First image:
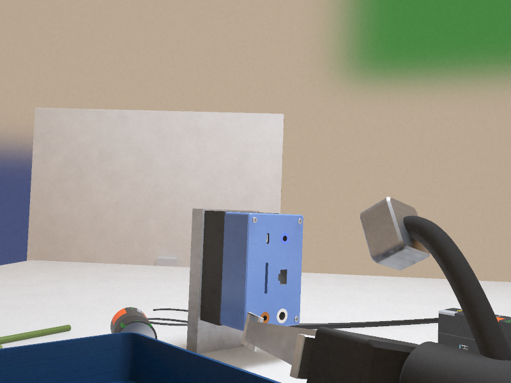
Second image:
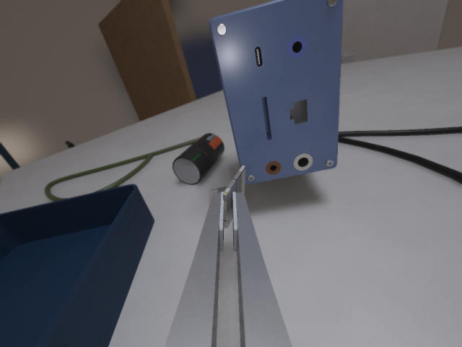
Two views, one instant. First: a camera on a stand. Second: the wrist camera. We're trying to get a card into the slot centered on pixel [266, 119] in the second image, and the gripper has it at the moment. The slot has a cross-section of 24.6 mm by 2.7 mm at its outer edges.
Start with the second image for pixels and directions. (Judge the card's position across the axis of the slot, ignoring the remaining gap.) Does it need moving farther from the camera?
No.
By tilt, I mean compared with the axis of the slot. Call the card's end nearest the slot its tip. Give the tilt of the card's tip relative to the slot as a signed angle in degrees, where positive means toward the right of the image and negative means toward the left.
+21°
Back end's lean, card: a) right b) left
b
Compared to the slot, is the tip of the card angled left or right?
Right.
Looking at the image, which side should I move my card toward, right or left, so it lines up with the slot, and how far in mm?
Right, 23 mm
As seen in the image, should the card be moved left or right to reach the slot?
Right
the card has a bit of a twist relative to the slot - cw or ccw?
cw
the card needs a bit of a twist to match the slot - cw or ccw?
ccw
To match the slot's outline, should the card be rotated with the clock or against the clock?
against
